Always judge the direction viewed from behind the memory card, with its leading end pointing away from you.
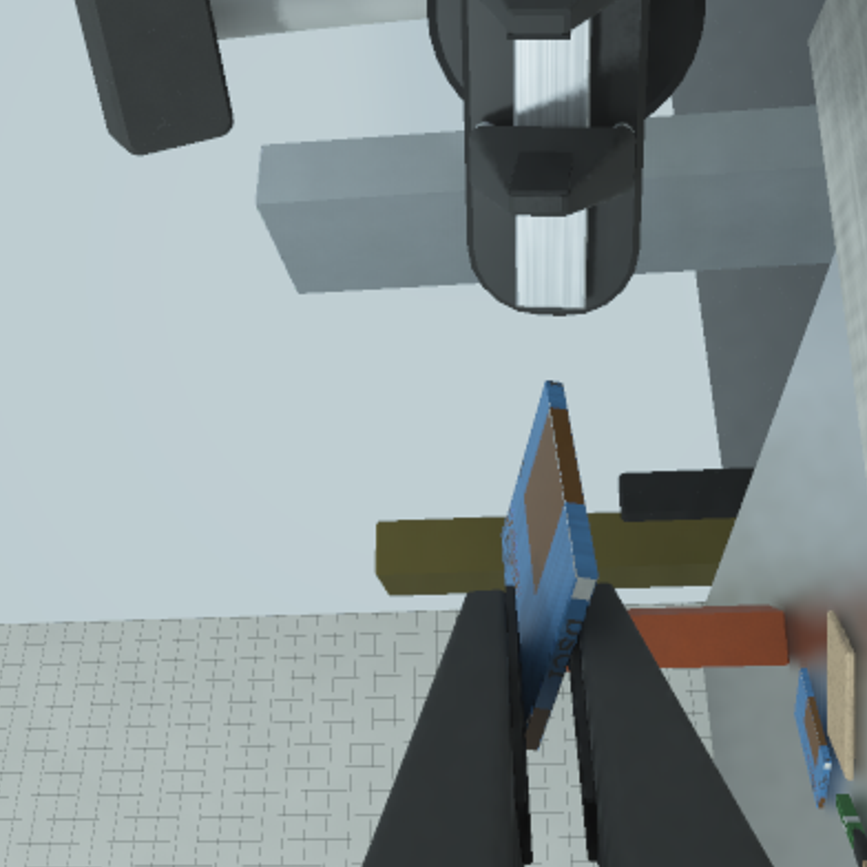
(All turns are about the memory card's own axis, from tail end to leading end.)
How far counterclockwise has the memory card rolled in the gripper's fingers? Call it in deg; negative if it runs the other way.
-17
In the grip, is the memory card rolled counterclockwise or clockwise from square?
Clockwise
